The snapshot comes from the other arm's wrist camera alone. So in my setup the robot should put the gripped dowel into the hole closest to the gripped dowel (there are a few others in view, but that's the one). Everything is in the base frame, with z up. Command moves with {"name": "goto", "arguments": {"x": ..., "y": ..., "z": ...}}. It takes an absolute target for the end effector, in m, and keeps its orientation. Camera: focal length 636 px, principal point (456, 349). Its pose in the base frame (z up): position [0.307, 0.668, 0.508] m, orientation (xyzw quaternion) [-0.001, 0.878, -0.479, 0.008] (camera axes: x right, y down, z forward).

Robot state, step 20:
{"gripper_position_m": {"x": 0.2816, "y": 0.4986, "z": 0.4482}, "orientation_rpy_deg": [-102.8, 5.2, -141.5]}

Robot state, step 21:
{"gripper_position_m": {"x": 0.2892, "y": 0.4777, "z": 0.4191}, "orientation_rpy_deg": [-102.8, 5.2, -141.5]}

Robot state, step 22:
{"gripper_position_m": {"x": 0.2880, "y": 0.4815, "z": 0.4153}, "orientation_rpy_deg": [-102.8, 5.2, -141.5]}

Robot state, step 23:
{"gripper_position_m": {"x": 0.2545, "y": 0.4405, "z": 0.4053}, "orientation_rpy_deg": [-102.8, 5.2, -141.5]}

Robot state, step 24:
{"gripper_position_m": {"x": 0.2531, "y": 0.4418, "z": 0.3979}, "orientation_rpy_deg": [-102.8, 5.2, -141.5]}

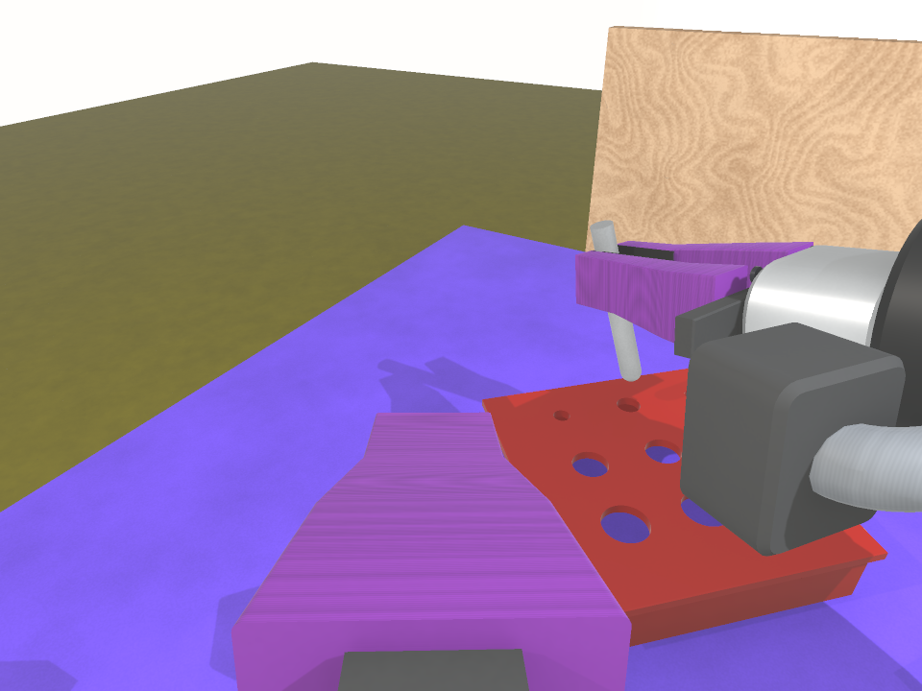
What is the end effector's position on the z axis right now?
0.3979 m
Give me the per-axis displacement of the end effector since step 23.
{"x": -0.0014, "y": 0.0013, "z": -0.0074}
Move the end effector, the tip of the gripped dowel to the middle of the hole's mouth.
{"name": "goto", "arguments": {"x": 0.2533, "y": 0.4428, "z": 0.3853}}
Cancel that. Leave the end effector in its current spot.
{"name": "goto", "arguments": {"x": 0.2531, "y": 0.4418, "z": 0.3979}}
